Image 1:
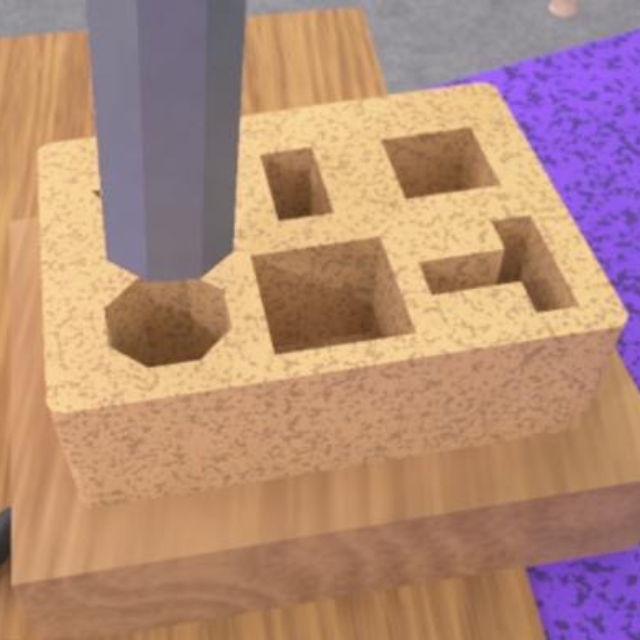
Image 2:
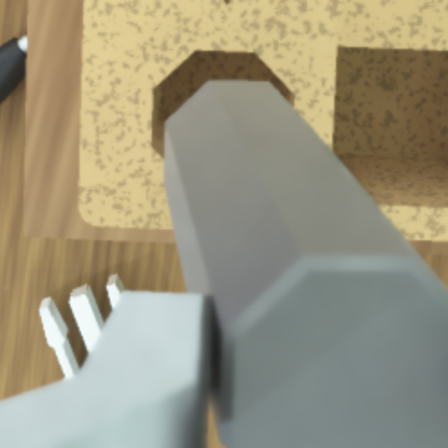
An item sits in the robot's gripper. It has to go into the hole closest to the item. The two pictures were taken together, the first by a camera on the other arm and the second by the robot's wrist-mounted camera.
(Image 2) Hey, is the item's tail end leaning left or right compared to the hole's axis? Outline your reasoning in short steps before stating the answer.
Leading end at (235, 151)
50 mm back along its center line: (271, 223)
If it were straight, that would be at (236, 243)
The difference has a component of 35.1 px right
At about 6.59 px/mm, that's 35.1 / 6.59 = 5.3 mm
Its tail end leans asin(5.3 / 50) = 6° that way, so its leading end points left
So: right

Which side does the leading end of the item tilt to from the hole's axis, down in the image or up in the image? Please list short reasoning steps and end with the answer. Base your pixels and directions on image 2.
Leading end at (235, 151)
50 mm back along its center line: (271, 223)
If it were straight, that would be at (236, 243)
The difference has a component of 20.1 px up in the image
At about 6.38 px/mm, that's 20.1 / 6.38 = 3.2 mm
Its tail end leans asin(3.2 / 50) = 4° that way, so its leading end points down in the image
So: down
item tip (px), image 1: (167, 243)
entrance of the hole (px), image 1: (167, 317)
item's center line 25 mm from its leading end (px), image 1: (166, 144)
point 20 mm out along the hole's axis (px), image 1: (157, 256)
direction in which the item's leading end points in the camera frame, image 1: [-0.04, 0.67, 0.74]
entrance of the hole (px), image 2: (222, 120)
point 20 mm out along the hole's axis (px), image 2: (221, 147)
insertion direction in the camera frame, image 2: [0.02, -0.11, 0.99]
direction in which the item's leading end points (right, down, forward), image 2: [-0.08, -0.04, 1.00]
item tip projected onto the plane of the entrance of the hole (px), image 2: (235, 120)
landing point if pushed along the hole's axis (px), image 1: (178, 315)

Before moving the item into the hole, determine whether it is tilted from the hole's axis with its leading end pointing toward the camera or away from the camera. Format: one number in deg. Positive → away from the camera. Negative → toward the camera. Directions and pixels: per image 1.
-4

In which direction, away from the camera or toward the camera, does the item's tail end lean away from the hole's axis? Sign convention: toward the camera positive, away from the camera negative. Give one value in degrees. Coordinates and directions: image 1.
-4
